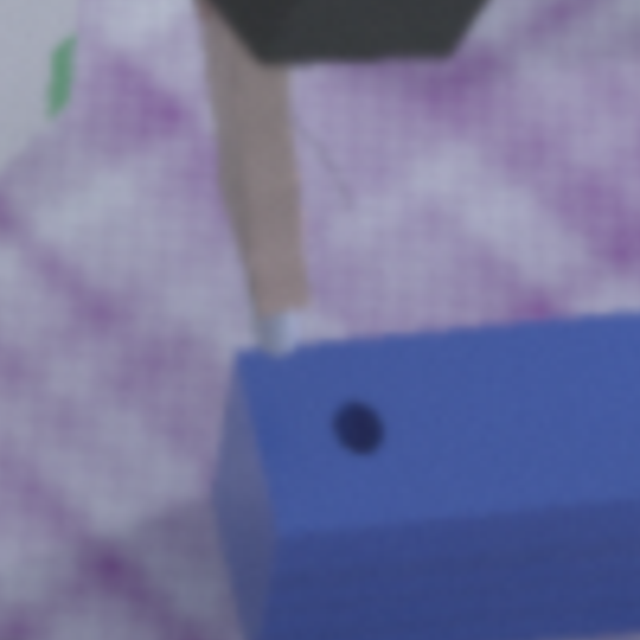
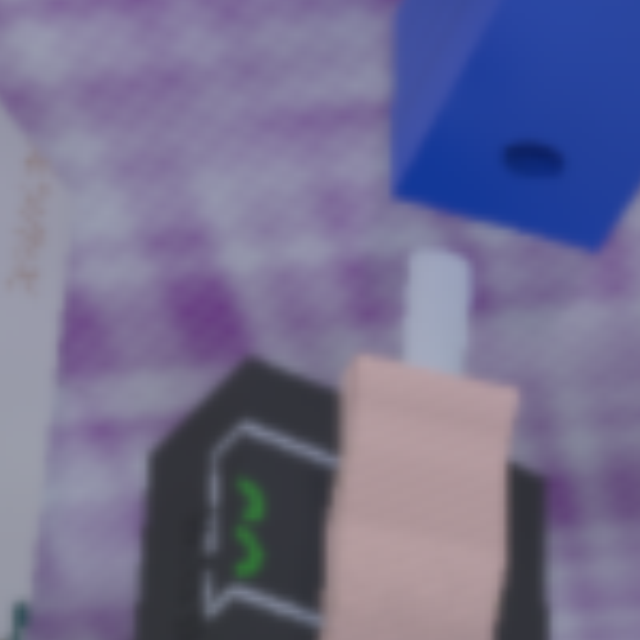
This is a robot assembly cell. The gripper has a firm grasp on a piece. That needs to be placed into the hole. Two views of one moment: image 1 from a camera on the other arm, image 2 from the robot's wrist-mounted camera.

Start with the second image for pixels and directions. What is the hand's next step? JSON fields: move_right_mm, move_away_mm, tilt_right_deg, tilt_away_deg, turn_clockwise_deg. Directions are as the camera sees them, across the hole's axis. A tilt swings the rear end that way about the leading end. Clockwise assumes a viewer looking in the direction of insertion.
{"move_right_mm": 6.2, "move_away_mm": -3.5, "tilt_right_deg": 4, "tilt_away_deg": -9, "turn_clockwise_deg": 2}
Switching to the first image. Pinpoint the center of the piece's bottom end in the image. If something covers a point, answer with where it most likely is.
(274, 331)
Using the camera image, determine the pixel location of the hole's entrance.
(358, 427)
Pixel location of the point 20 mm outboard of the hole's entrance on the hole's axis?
(400, 240)
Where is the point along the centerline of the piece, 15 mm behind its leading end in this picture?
(259, 191)
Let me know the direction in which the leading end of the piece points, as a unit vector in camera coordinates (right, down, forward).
[0.15, 0.55, 0.82]
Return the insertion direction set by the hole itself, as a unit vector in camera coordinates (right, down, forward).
[-0.02, 0.57, 0.82]
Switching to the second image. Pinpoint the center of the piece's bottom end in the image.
(441, 262)
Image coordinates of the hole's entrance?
(533, 161)
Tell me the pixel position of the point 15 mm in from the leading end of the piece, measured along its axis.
(423, 459)
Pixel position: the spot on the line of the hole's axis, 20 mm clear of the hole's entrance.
(537, 396)
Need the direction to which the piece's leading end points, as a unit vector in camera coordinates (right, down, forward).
[0.07, -0.92, 0.40]
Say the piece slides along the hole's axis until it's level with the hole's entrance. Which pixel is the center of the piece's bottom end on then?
(442, 196)
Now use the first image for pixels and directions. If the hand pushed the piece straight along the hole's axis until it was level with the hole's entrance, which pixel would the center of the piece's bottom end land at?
(264, 384)
